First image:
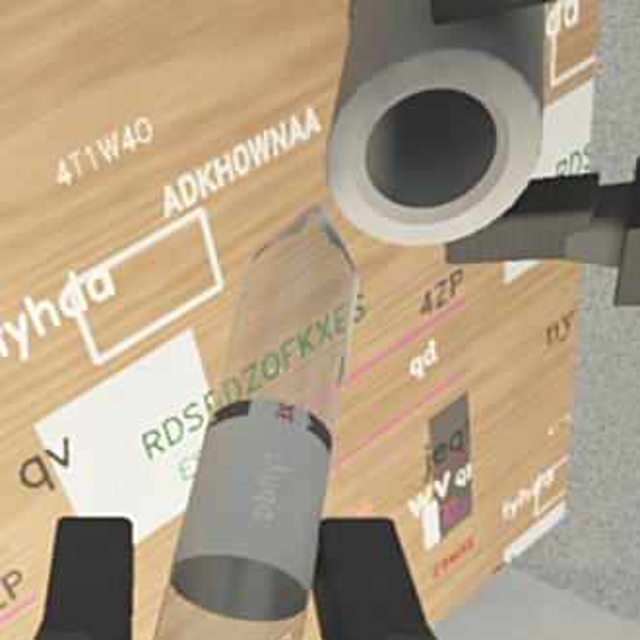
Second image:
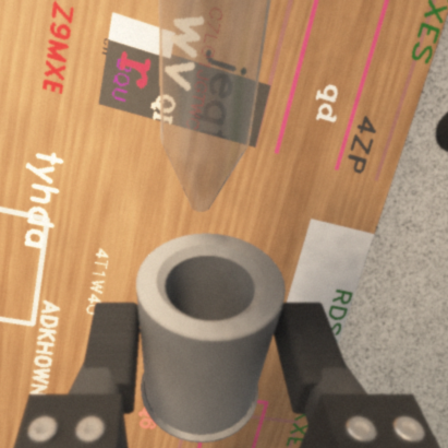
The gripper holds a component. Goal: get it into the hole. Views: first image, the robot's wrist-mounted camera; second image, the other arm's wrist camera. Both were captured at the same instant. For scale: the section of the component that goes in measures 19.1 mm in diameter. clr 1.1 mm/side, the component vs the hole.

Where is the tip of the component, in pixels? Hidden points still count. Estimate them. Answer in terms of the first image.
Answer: (314, 216)
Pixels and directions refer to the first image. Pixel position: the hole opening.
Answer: (428, 160)
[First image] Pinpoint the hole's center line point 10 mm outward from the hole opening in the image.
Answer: (423, 198)
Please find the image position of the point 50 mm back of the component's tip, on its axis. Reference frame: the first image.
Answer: (268, 439)
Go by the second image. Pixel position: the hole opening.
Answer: (210, 280)
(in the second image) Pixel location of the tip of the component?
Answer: (200, 206)
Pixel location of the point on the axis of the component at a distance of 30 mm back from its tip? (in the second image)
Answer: (209, 73)
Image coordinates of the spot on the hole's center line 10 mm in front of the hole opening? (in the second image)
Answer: (213, 247)
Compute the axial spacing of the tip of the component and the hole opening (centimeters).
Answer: 0.7 cm
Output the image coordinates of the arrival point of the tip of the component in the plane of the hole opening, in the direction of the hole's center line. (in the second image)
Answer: (199, 228)
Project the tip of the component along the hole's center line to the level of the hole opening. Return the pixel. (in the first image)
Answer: (319, 190)
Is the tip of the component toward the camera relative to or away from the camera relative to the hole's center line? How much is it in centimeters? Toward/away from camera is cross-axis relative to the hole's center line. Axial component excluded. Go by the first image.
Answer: Away, 0.7 cm
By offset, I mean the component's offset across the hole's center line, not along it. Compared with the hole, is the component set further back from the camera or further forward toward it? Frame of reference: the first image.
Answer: Further back
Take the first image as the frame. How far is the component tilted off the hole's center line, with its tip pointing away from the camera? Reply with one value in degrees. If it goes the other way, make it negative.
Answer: 0.0
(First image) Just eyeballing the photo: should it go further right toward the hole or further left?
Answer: It should go further right.
